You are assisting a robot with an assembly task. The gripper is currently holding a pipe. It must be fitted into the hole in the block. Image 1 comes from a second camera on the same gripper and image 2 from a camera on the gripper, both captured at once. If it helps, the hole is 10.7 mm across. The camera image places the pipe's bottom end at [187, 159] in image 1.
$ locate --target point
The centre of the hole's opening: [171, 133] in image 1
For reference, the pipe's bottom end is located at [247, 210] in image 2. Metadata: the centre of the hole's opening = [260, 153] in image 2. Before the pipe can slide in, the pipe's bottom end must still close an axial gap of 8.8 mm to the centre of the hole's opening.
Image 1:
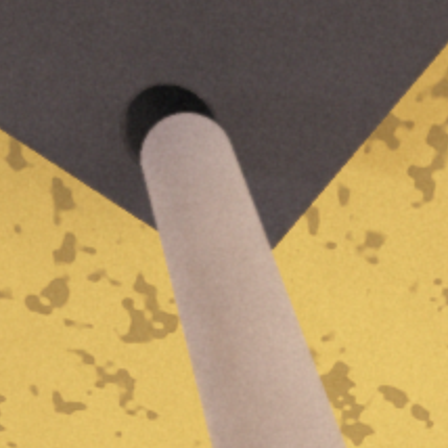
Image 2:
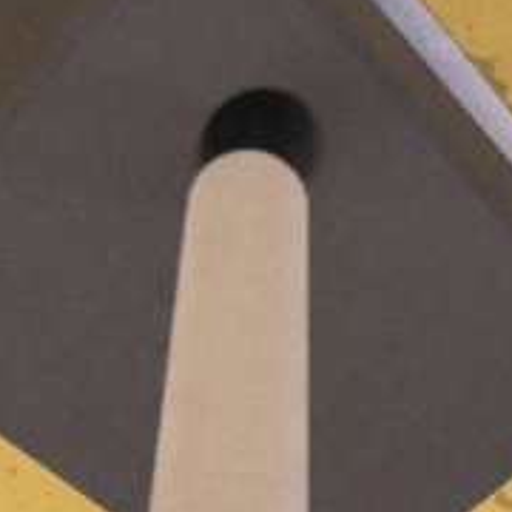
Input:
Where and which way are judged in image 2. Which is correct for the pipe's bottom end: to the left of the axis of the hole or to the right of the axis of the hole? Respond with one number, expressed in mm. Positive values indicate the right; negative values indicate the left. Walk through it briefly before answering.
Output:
Tip at [247, 210], hole at [260, 153]
Gap along the axis ≈ 8.8 mm
Pushed straight in, it lands at [234, 165]
Its miss has a component of 28.4 px to the left
Scale that way ≈ 11.31 px/mm
Offset = 28.4 / 11.31 = 2.5 mm
So: -2.5
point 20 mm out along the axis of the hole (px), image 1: [165, 223]
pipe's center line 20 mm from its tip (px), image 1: [216, 252]
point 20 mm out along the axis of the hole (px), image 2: [295, 261]
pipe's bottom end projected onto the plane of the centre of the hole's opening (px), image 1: [189, 122]
